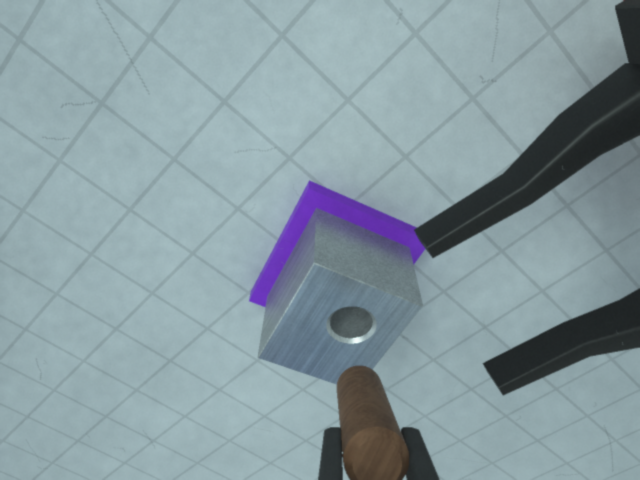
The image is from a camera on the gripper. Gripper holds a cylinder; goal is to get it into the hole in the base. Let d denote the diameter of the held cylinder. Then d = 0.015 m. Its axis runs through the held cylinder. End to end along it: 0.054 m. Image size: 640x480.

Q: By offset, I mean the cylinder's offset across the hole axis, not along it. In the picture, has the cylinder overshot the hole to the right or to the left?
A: It has overshot to the right.

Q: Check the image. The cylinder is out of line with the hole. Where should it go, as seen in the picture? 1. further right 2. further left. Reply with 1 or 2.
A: 2

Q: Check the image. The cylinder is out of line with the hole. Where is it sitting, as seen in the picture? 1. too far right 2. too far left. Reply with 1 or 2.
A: 1

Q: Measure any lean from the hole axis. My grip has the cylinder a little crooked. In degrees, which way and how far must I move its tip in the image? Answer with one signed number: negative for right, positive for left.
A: -3.0°

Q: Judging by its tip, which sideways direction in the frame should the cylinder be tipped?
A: Right

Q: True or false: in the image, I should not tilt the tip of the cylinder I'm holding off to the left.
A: True

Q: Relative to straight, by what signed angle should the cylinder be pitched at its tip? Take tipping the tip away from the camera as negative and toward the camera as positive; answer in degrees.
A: +32.3°

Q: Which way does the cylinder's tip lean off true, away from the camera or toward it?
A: Away

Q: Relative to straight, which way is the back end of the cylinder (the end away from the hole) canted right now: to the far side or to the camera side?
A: Camera side
